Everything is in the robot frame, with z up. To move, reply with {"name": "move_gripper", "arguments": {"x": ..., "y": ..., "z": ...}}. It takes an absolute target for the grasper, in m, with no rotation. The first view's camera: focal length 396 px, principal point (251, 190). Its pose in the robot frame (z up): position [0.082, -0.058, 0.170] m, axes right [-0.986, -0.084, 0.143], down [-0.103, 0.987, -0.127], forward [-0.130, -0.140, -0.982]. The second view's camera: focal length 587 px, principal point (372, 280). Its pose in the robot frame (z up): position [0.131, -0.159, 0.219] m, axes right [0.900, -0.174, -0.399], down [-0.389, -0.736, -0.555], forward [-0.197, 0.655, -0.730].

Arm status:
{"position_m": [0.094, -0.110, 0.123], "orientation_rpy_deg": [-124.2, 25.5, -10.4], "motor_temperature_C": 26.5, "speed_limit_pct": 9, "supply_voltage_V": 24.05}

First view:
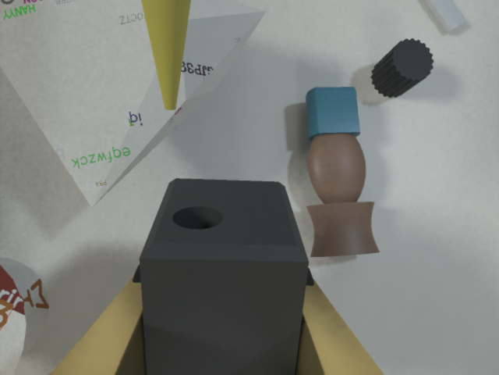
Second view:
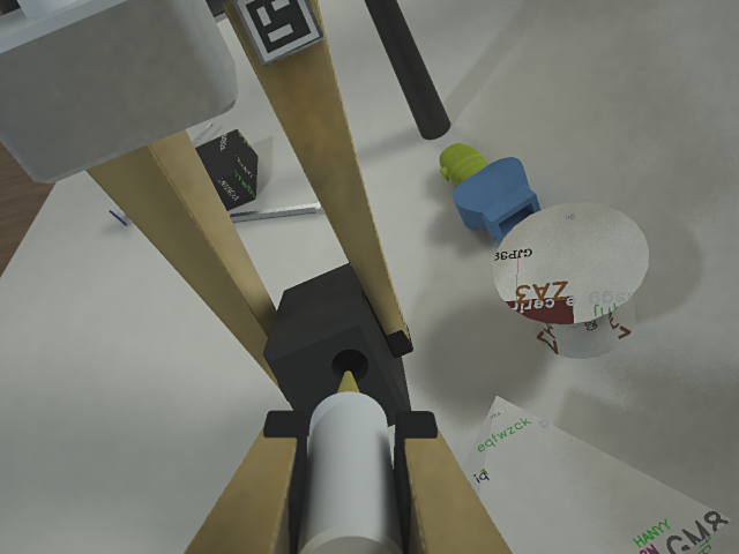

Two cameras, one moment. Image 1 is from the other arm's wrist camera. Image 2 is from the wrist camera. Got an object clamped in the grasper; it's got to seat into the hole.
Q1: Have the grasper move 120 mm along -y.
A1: {"name": "move_gripper", "arguments": {"x": 0.094, "y": -0.230, "z": 0.123}}
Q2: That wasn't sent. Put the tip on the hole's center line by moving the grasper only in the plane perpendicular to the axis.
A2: {"name": "move_gripper", "arguments": {"x": 0.090, "y": -0.115, "z": 0.115}}
